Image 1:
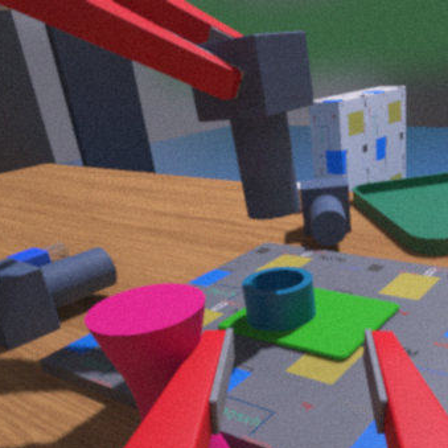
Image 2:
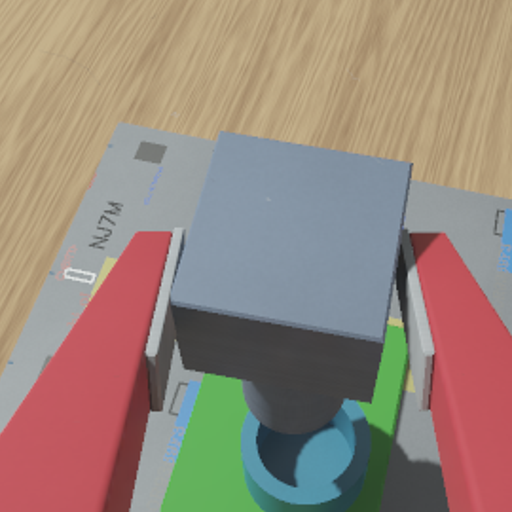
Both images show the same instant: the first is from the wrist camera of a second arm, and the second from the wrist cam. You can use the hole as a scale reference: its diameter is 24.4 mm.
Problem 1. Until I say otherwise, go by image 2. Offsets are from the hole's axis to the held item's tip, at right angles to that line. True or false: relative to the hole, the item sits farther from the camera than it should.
True
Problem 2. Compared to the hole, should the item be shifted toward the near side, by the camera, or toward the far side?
Toward the near side, 1.1 mm.
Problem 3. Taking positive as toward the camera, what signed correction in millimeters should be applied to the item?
+1.1 mm
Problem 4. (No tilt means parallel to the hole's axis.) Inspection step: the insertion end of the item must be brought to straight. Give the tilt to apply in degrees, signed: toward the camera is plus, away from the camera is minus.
3°
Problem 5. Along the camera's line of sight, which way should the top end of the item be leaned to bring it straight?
Away from the camera
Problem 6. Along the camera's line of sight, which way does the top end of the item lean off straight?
Toward the camera
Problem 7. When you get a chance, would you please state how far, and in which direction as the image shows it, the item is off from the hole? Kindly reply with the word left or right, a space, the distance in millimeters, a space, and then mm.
left 3.0 mm
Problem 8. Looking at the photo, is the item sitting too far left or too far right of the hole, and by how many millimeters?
Too far left, 3.0 mm
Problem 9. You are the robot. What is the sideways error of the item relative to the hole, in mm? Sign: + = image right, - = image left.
-3.0 mm
